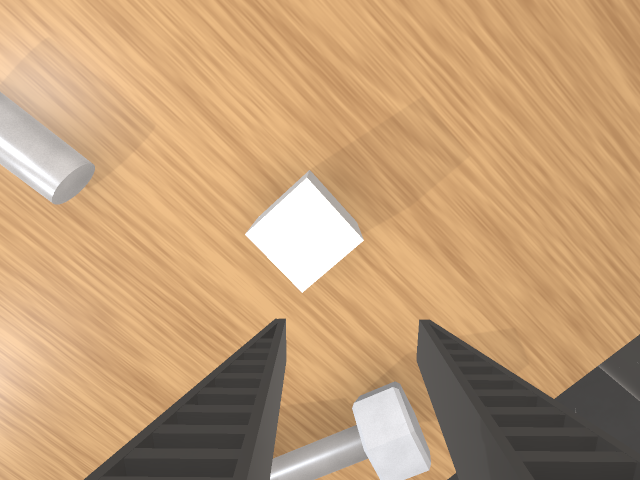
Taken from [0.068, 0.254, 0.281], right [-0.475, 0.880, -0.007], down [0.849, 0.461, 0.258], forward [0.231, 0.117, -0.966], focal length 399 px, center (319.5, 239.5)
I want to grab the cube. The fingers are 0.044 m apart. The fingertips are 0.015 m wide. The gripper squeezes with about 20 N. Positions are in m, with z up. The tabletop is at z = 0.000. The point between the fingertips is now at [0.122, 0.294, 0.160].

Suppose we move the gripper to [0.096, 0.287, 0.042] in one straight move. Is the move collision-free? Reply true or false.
false
